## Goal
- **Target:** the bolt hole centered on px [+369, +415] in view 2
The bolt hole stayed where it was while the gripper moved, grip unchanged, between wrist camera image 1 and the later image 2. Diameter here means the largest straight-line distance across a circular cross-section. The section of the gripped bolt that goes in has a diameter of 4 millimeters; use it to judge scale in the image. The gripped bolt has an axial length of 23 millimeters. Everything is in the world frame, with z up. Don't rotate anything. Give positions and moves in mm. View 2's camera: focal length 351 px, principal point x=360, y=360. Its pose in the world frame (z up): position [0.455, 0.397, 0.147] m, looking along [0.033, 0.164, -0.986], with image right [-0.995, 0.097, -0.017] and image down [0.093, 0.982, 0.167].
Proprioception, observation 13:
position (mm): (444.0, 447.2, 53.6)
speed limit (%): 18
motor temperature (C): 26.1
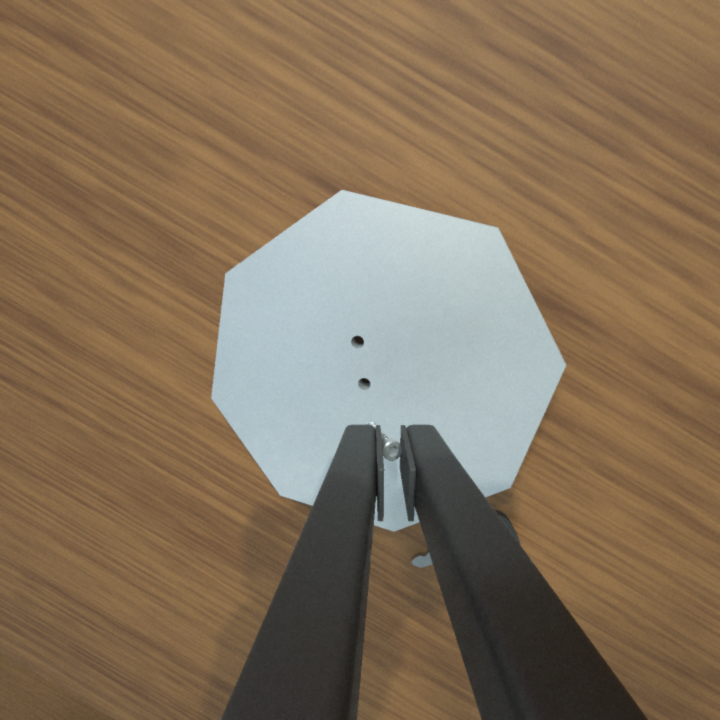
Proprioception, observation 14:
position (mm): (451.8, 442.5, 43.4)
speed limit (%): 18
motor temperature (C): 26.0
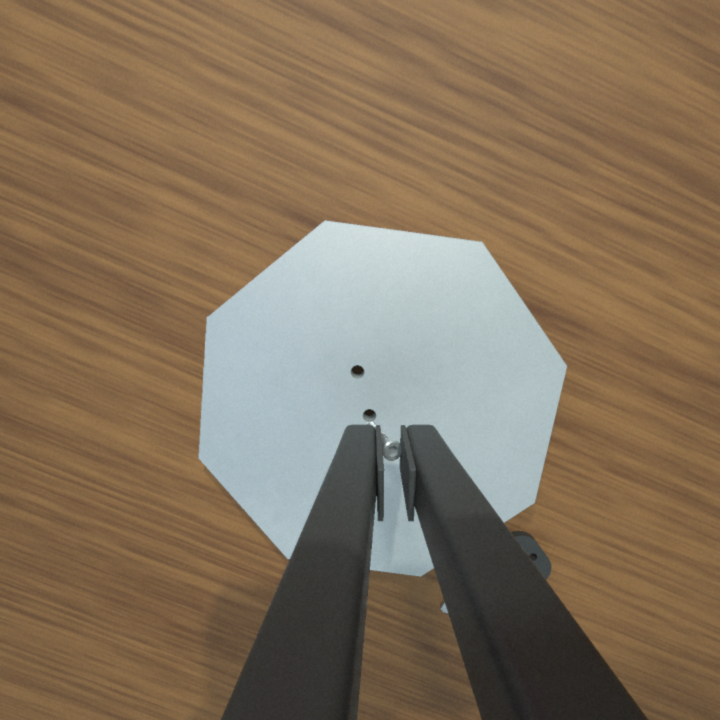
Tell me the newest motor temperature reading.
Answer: 26.0 C
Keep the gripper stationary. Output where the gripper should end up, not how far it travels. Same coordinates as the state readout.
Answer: (451.8, 442.5, 43.4)
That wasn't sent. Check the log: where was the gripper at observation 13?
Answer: (444.0, 447.2, 53.6)
